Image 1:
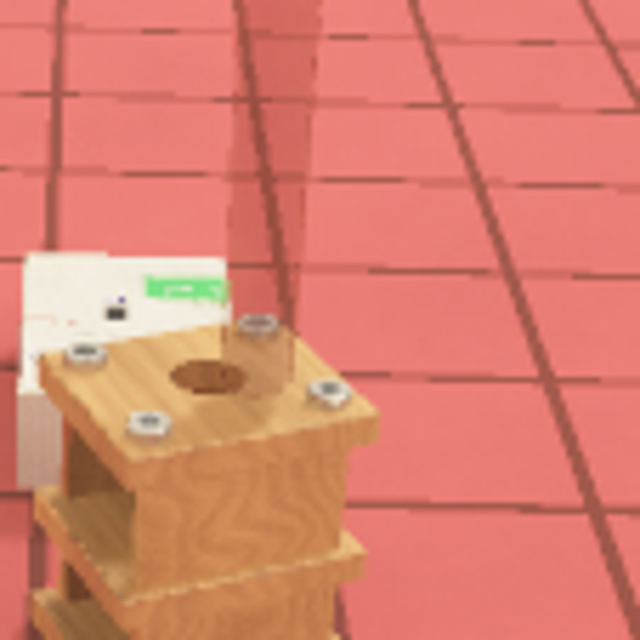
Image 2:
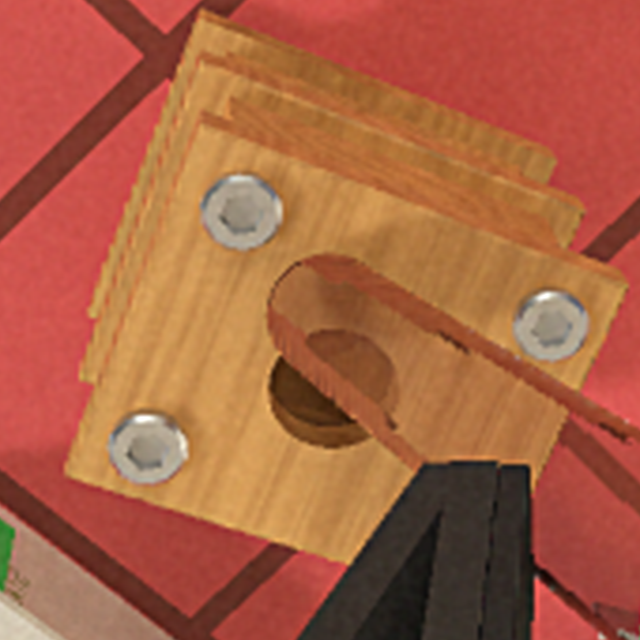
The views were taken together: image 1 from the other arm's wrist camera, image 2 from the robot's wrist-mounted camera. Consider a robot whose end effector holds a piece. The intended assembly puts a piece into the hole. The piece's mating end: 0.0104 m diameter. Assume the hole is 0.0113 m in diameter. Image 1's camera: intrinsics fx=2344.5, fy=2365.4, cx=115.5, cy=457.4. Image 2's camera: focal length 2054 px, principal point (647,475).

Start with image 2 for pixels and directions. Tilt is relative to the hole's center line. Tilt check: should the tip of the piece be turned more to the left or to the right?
right
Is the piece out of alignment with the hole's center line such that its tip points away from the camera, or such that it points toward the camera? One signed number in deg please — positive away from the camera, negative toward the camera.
7
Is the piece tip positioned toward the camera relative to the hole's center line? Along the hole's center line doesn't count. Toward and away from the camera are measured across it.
Yes
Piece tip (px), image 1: (256,376)
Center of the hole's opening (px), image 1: (208,376)
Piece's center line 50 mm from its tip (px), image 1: (274,81)
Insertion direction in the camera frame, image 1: [-0.03, 0.87, 0.49]
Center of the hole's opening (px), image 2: (333,389)
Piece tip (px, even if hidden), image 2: (325,312)
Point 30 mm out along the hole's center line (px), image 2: (357,538)
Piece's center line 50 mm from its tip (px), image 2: (521,454)
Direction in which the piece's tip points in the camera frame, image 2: [-0.38, -0.25, 0.89]
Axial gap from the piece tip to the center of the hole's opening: 2.9 mm
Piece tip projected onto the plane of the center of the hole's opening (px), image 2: (323,300)
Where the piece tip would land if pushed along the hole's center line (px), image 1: (254,395)
